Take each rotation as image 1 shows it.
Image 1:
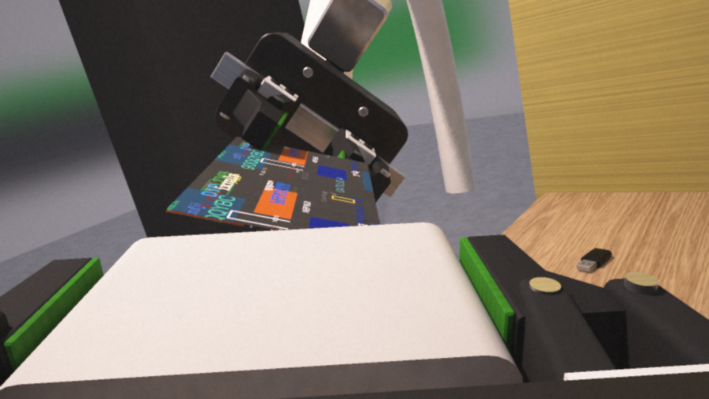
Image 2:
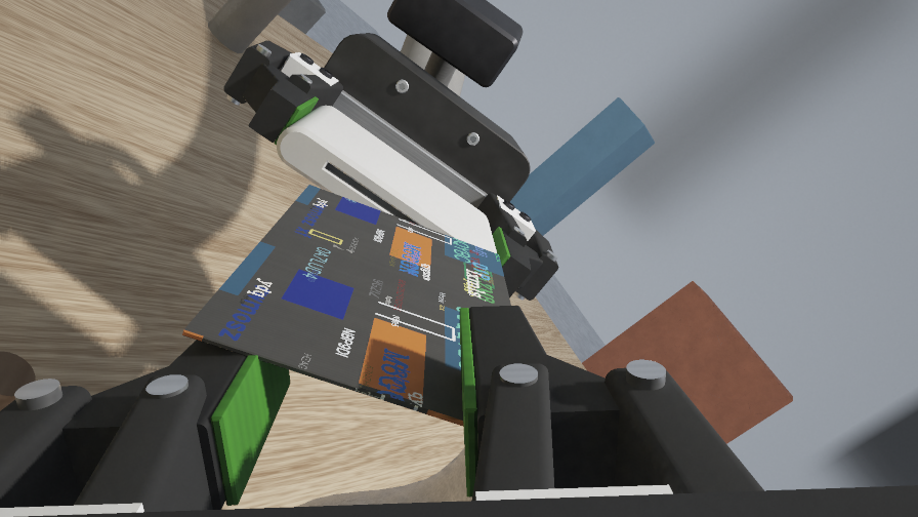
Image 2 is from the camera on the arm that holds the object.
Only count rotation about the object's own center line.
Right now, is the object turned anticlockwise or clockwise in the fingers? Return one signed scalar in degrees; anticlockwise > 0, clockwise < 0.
+23
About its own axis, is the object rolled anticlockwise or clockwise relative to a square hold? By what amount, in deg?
anticlockwise, 23°
